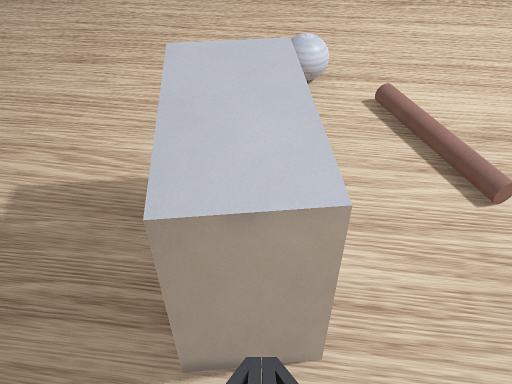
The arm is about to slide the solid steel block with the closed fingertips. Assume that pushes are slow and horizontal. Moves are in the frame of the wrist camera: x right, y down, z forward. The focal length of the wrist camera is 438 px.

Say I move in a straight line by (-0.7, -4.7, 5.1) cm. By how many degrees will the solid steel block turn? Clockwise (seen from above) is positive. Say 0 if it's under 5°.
0
